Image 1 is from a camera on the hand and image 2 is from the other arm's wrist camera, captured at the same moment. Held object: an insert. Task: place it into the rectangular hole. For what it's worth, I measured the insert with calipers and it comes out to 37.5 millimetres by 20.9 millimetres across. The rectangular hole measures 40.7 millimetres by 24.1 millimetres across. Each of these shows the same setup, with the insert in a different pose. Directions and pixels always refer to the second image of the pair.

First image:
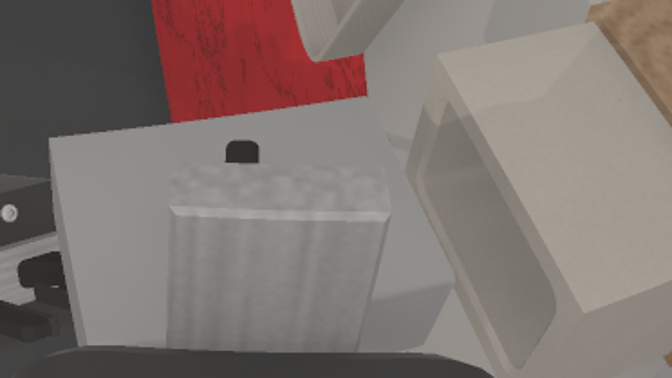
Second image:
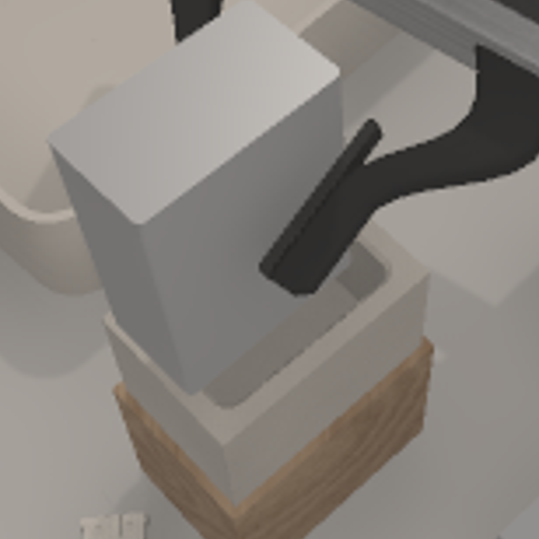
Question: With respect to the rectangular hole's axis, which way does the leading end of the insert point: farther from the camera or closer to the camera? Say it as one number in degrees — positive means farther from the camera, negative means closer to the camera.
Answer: -2
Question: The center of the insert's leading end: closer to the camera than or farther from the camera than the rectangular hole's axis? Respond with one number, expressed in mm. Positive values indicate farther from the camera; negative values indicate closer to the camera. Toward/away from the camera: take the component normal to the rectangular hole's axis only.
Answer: -5
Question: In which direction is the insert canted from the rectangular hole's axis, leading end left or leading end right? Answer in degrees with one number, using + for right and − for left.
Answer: 2
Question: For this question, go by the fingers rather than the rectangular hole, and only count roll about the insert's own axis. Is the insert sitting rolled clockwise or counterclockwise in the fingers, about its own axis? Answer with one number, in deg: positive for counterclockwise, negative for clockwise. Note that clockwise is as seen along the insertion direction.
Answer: -8
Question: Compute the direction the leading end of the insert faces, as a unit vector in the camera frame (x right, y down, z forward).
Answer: [0.00, 0.55, 0.83]

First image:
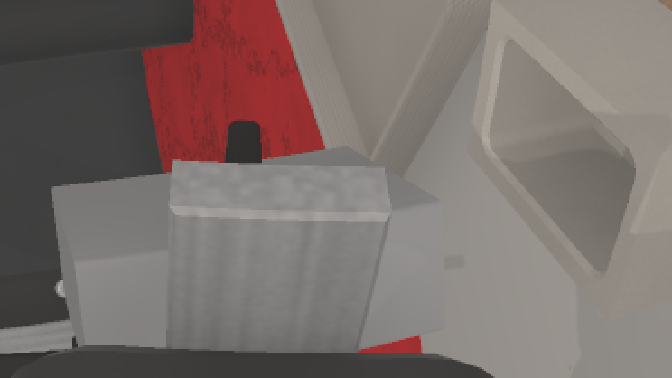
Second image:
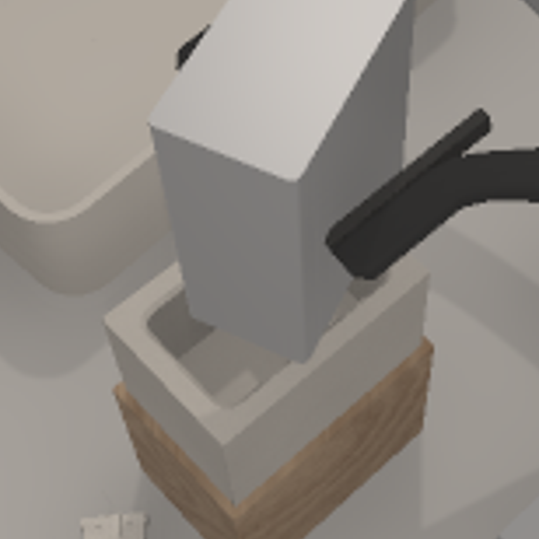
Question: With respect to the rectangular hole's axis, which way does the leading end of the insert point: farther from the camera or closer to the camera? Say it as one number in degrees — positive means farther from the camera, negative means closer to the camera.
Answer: 0
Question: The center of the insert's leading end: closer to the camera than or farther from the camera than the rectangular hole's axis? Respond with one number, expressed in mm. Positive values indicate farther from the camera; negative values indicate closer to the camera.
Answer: -7
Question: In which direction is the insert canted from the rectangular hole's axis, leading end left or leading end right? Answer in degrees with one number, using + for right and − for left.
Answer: 0
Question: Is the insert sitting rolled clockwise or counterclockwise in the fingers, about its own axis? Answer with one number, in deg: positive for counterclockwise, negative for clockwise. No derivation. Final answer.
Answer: 28
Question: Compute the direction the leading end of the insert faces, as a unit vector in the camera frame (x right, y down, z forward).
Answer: [-0.04, 0.52, 0.85]

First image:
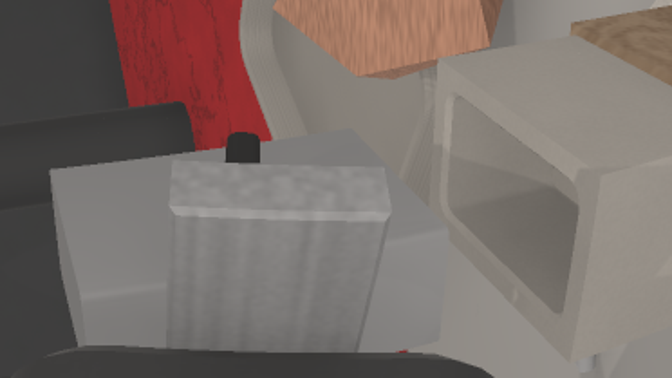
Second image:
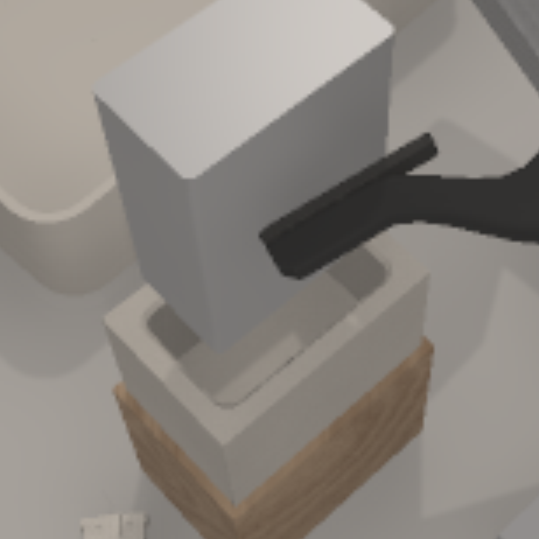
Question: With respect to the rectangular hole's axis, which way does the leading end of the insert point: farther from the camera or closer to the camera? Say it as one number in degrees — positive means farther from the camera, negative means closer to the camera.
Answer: 0
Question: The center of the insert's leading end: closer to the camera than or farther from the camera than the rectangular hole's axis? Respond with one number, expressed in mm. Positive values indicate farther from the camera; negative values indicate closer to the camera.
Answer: -2
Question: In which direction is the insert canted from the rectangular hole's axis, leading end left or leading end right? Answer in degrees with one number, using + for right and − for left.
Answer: 0
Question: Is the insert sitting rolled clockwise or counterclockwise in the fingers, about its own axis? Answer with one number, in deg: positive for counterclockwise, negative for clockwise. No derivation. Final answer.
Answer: 16
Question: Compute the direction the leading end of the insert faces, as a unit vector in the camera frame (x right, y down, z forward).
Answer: [-0.04, 0.52, 0.85]

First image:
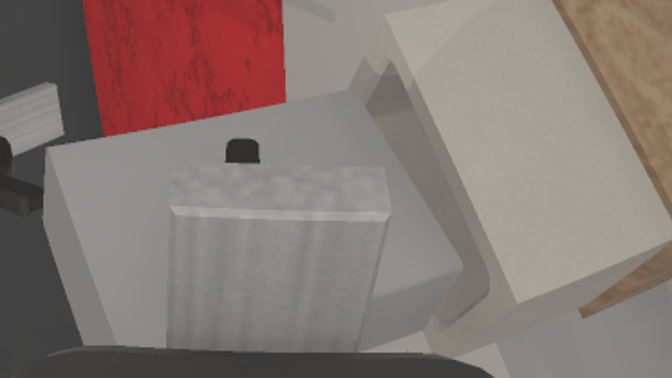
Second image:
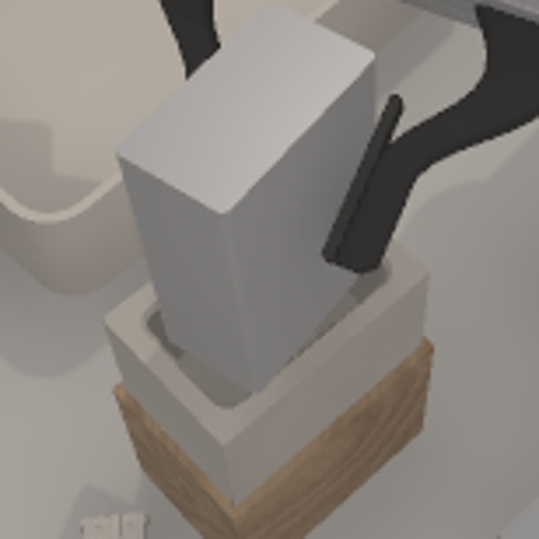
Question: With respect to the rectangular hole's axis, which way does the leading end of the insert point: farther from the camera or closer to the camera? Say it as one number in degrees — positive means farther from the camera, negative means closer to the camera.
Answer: -5
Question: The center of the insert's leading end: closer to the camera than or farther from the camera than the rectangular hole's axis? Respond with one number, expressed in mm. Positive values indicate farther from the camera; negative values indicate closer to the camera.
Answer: -2
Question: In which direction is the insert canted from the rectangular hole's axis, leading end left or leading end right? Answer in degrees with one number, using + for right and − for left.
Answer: 2
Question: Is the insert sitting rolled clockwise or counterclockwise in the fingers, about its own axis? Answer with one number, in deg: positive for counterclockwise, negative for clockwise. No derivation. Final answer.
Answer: -11
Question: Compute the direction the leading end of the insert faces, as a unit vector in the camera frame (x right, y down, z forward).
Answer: [0.00, 0.60, 0.80]

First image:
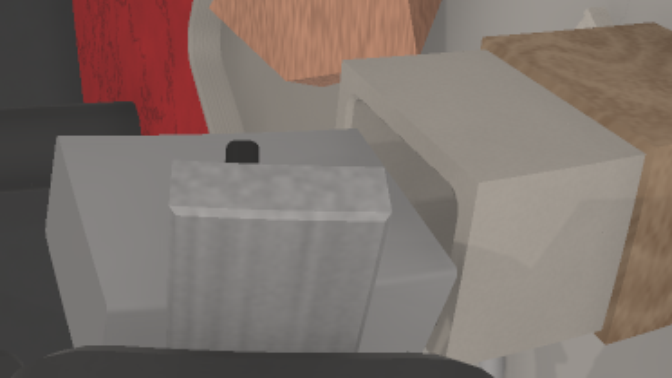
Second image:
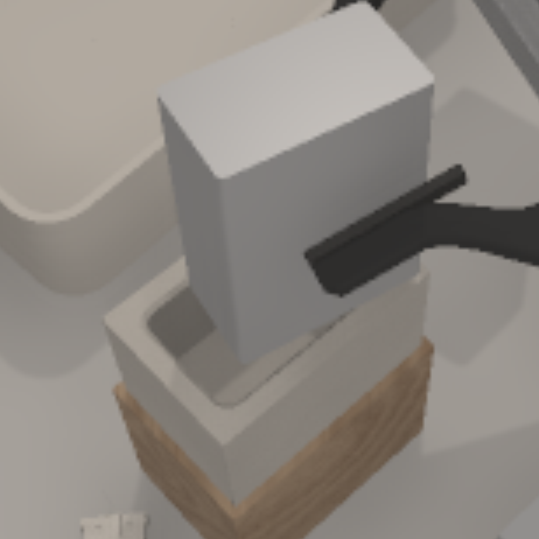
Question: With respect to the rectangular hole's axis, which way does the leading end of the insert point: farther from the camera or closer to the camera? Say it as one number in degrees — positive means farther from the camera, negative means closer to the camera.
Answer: -6
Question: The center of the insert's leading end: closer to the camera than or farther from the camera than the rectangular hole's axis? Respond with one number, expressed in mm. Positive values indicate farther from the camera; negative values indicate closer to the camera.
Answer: 1
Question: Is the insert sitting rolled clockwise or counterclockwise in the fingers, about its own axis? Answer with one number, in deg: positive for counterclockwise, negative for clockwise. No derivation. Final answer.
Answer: 4
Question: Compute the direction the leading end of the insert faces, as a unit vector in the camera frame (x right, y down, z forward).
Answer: [-0.04, 0.60, 0.80]

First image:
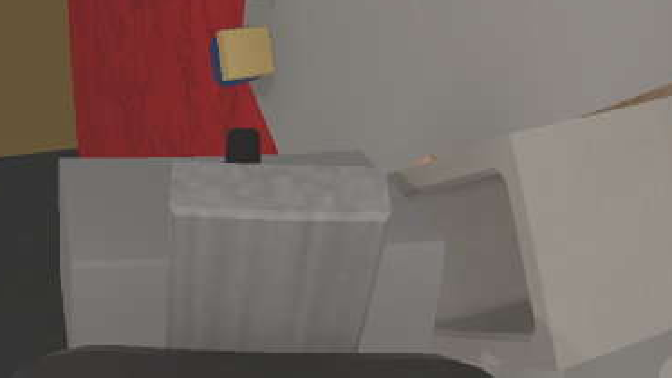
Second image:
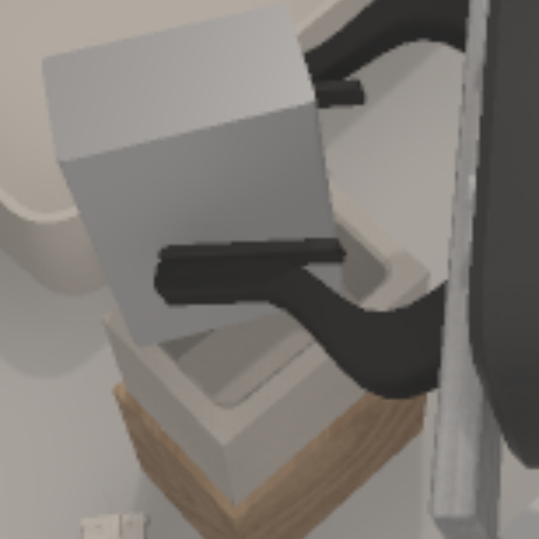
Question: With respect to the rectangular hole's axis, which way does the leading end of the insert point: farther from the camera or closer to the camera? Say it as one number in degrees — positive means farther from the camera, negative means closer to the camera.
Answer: -5
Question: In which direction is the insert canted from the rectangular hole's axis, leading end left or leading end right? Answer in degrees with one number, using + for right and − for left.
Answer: 4
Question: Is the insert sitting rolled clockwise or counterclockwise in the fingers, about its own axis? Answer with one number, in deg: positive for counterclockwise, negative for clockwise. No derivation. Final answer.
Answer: 21
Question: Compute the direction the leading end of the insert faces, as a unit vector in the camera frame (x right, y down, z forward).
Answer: [0.05, 0.58, 0.81]
